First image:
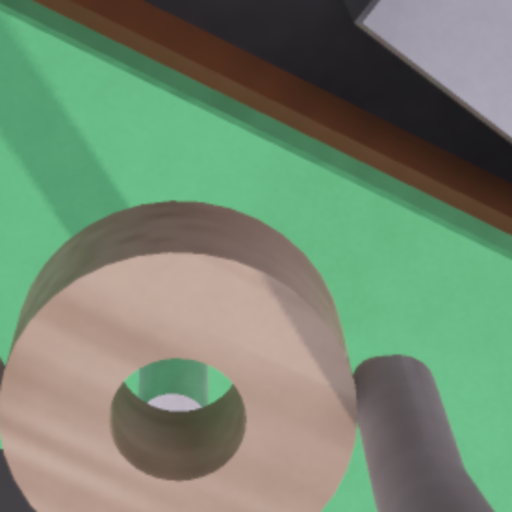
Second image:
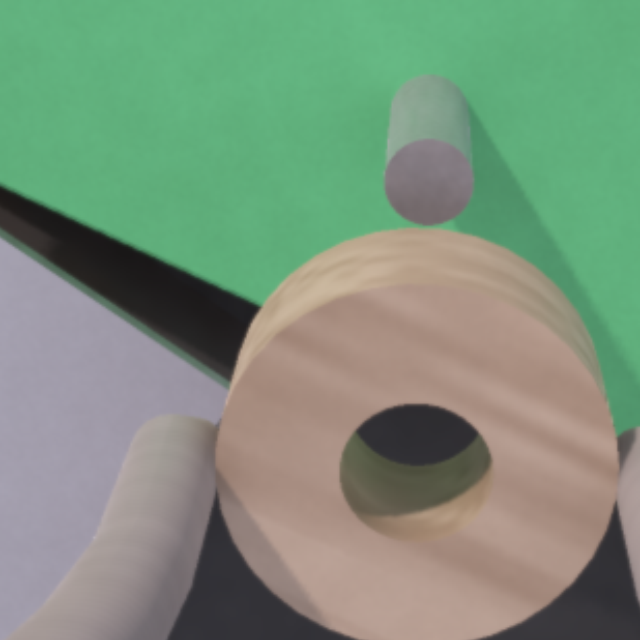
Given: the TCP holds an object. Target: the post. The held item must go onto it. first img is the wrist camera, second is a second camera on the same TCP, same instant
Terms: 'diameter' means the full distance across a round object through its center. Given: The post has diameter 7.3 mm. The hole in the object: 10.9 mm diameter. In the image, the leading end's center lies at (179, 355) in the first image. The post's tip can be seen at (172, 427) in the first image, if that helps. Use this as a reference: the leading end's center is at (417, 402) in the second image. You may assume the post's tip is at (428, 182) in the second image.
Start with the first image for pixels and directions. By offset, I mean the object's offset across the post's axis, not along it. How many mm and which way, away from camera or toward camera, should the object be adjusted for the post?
14 mm away from the camera.
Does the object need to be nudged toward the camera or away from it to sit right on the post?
Away from it
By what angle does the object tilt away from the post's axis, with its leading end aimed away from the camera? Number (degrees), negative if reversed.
0
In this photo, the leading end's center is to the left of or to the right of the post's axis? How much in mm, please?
0 mm
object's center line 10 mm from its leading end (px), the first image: (177, 406)
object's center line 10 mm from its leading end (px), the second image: (416, 458)
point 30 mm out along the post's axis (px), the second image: (427, 314)
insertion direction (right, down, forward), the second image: [0.02, -0.39, 0.92]
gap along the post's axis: 13 mm
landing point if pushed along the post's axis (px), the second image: (419, 340)
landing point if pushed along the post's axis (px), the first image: (180, 297)
